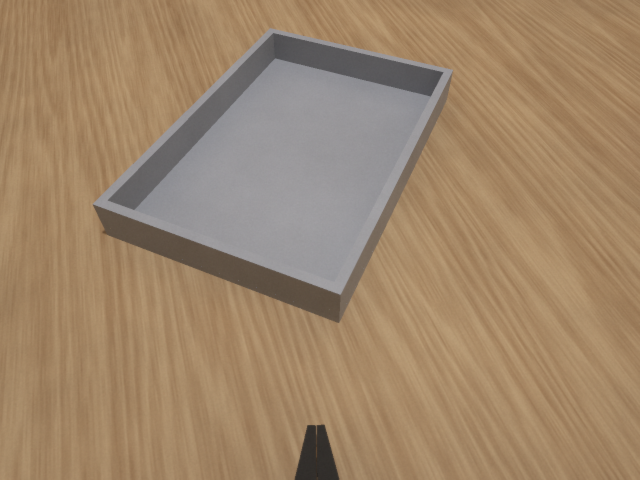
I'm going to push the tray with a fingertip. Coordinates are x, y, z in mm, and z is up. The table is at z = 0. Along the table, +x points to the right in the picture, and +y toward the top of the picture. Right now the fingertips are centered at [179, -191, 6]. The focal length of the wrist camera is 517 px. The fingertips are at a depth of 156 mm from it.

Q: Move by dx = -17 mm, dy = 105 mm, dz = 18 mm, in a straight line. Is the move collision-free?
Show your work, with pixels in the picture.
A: Path of the gripper's tip: [316, 437] to [274, 159]
Height above the table: 6 mm to 24 mm
After 49 mm, a finger hits the tray at [299, 280].
Answer: No.
